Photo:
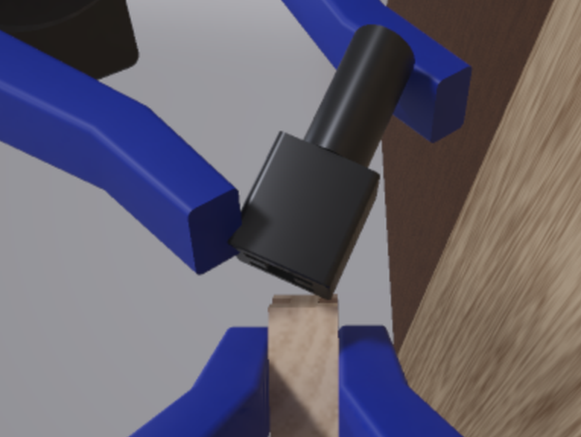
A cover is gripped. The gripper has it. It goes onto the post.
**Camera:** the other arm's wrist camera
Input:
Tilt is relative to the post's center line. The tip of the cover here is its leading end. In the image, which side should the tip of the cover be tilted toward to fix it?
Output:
Right

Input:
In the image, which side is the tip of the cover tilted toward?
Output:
Left

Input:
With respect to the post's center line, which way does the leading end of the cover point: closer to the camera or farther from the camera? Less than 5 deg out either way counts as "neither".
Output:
Closer

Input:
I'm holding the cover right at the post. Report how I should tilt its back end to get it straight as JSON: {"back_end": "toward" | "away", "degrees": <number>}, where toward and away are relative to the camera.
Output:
{"back_end": "toward", "degrees": 16}

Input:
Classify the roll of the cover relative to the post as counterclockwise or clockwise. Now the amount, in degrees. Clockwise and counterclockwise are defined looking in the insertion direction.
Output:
Clockwise, 4 deg

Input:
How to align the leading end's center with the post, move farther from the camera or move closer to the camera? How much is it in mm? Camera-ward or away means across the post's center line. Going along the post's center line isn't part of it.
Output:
Farther, 6.6 mm

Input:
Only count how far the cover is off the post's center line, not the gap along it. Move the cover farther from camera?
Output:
Yes

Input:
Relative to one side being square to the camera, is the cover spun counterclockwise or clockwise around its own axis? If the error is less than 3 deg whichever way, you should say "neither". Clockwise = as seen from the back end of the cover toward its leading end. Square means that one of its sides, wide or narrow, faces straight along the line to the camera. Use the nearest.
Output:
Clockwise

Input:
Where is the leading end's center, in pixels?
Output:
(280, 273)

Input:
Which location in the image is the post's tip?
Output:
(304, 300)

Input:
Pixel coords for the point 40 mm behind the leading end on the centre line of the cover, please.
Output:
(381, 56)

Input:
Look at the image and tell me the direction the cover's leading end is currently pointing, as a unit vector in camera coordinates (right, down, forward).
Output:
[-0.41, 0.88, -0.24]

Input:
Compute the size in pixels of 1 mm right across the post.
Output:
6.1

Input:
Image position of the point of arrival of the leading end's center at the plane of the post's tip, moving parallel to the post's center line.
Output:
(280, 309)

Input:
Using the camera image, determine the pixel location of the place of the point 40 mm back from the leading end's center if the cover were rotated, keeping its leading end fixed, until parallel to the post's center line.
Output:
(276, 15)

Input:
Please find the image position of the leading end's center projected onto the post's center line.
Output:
(303, 266)

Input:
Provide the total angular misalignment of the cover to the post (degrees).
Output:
30 deg
